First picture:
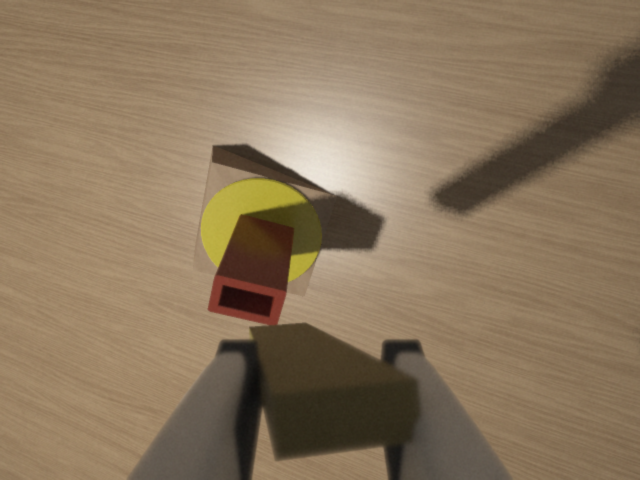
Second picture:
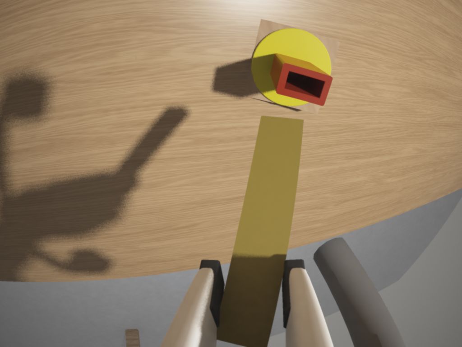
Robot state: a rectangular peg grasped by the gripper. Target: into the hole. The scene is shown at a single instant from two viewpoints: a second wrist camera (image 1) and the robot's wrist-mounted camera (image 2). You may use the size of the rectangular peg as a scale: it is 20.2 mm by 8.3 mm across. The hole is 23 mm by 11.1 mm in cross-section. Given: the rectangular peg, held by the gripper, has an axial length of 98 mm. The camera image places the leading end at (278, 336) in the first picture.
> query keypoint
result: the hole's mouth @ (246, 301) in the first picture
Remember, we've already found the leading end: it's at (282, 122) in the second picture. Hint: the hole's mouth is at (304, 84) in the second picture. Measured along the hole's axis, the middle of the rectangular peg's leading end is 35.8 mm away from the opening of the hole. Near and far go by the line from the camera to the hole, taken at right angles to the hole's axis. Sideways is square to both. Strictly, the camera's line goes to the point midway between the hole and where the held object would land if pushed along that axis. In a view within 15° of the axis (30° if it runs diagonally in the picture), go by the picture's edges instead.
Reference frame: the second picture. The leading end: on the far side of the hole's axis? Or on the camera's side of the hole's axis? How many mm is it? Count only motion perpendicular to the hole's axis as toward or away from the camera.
far side, 1 mm
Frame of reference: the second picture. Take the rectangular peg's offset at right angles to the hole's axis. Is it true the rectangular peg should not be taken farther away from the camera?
Yes
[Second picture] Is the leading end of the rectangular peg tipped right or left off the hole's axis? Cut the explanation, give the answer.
right
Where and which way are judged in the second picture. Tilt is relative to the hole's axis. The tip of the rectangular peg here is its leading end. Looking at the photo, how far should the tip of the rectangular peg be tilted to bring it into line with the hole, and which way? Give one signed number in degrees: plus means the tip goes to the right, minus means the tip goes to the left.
-25°
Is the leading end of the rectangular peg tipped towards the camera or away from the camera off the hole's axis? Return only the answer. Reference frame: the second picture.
towards
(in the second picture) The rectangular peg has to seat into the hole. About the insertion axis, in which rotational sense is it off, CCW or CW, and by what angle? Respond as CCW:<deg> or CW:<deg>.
CCW:16
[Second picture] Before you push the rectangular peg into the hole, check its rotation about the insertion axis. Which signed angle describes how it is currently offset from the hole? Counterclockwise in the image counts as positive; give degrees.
+16°
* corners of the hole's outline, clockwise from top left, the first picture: (222, 285), (275, 297), (269, 317), (218, 305)
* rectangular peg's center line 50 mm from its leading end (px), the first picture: (298, 359)
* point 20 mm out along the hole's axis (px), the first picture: (239, 331)
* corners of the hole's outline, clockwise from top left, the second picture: (288, 71), (324, 81), (319, 98), (284, 88)
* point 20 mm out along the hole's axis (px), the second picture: (311, 93)
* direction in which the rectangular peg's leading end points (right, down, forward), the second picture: [0.21, -0.90, 0.38]
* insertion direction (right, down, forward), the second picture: [0.08, -0.53, 0.84]
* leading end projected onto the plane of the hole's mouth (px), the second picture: (276, 101)
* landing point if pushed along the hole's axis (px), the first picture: (285, 281)
